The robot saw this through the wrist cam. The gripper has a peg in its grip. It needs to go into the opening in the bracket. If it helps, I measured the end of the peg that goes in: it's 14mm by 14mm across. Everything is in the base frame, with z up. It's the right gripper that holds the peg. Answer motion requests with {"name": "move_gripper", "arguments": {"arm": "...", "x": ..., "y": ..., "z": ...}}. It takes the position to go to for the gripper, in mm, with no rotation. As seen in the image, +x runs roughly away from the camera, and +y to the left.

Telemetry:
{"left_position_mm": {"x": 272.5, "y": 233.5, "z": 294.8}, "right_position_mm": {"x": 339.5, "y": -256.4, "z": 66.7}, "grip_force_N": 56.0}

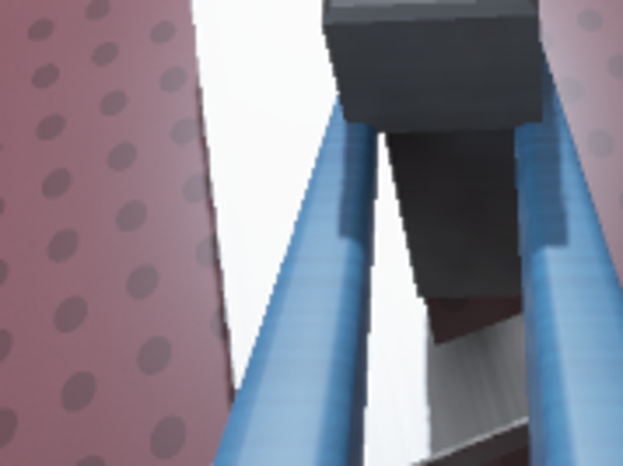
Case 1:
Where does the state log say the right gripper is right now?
{"x": 339.5, "y": -256.4, "z": 66.7}
